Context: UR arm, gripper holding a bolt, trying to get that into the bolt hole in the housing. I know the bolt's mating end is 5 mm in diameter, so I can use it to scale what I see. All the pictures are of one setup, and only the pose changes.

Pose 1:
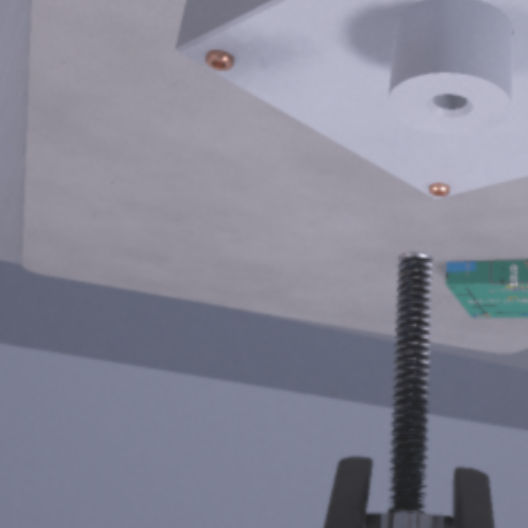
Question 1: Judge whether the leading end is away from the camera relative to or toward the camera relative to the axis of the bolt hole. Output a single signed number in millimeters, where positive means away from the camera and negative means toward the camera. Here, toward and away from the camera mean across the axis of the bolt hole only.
-0.2

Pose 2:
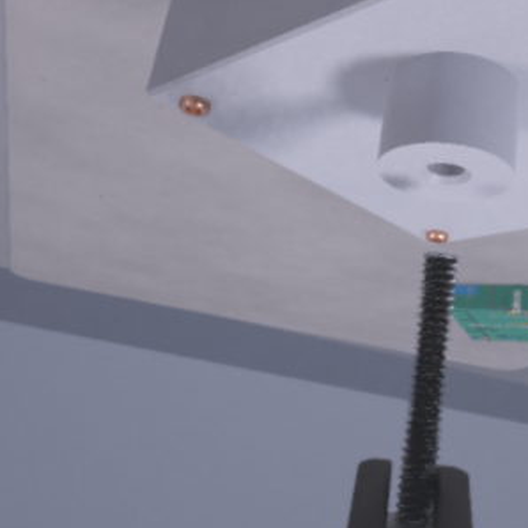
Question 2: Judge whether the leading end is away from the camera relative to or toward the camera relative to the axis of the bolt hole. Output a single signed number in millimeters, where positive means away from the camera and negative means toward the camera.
+1.8

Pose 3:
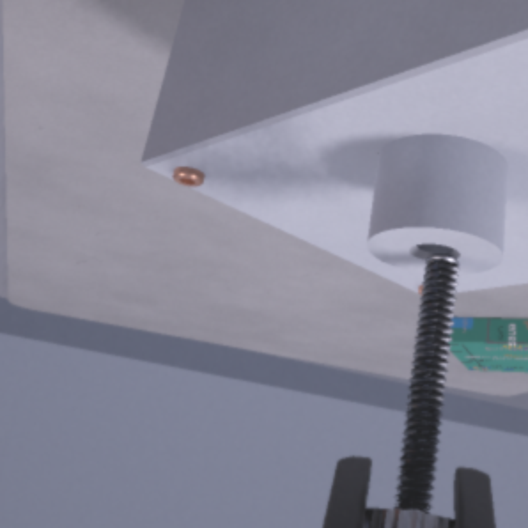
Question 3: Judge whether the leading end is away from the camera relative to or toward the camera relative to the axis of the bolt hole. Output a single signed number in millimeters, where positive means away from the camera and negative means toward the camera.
+2.4

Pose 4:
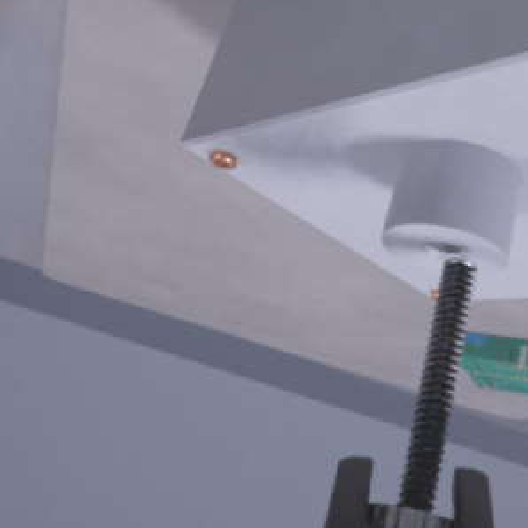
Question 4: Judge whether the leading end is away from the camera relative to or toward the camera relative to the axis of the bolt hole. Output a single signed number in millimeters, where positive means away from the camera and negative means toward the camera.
-2.9

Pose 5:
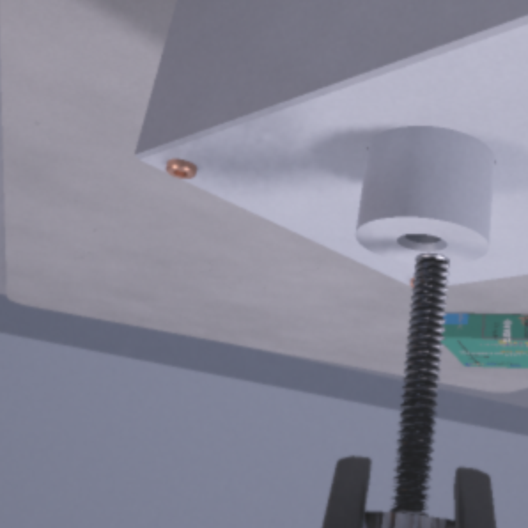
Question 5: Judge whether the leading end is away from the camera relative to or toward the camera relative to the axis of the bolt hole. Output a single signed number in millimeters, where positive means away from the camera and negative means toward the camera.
+0.1

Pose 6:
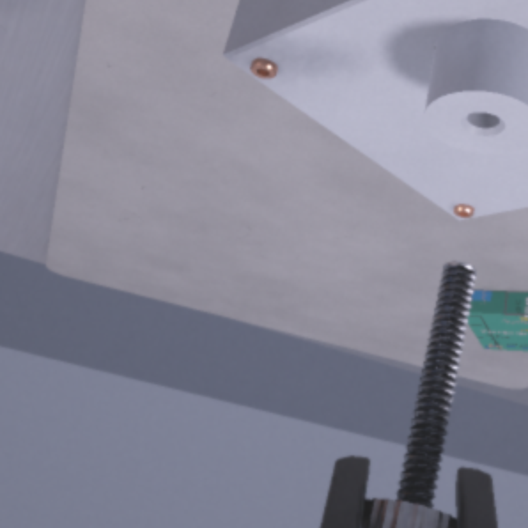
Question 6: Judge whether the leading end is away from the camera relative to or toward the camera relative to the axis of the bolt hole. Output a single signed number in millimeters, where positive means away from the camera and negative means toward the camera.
-1.3

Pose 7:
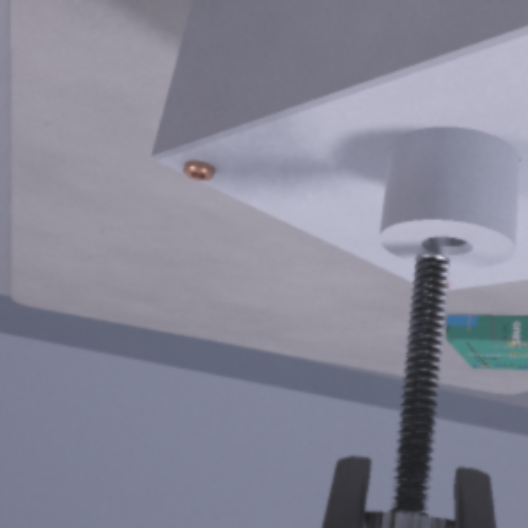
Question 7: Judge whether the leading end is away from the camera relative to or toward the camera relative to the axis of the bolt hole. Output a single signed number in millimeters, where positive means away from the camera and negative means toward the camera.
+2.0
